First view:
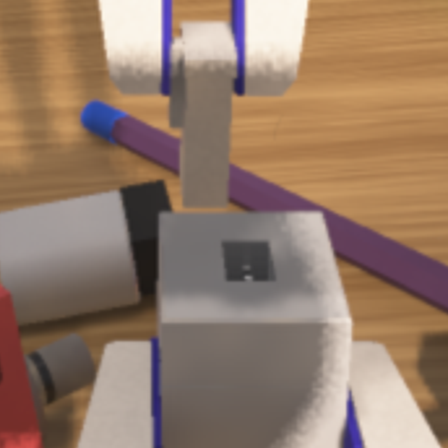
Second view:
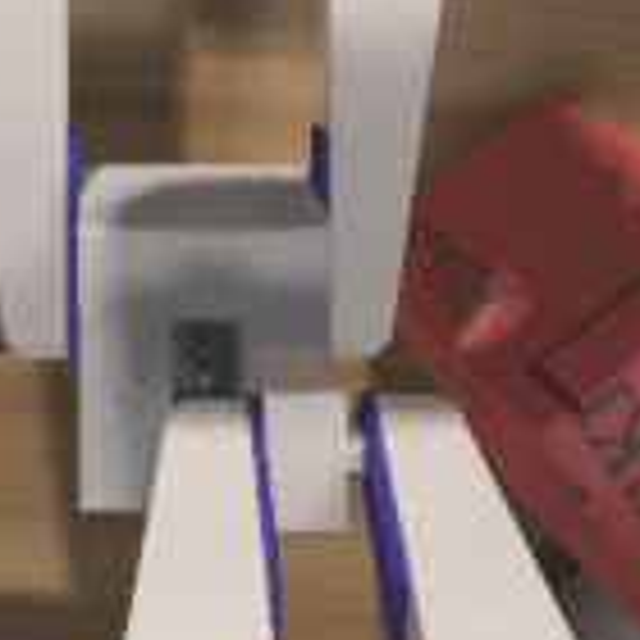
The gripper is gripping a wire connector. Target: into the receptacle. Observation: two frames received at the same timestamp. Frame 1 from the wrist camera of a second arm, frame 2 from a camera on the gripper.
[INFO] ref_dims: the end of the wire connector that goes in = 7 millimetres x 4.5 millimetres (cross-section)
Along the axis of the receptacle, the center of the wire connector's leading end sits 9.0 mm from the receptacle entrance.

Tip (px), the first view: x=202, y=190
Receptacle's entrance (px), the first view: x=248, y=260
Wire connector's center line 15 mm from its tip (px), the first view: x=207, y=61
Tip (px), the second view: x=285, y=394
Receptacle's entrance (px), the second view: x=206, y=371
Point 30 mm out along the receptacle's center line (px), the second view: x=232, y=518
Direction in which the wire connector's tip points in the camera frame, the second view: [-0.02, 0.03, 1.00]
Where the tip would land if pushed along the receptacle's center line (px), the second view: x=274, y=357
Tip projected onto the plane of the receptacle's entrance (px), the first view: x=201, y=266
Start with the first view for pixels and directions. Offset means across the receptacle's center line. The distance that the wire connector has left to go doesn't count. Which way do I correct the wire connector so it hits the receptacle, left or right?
right
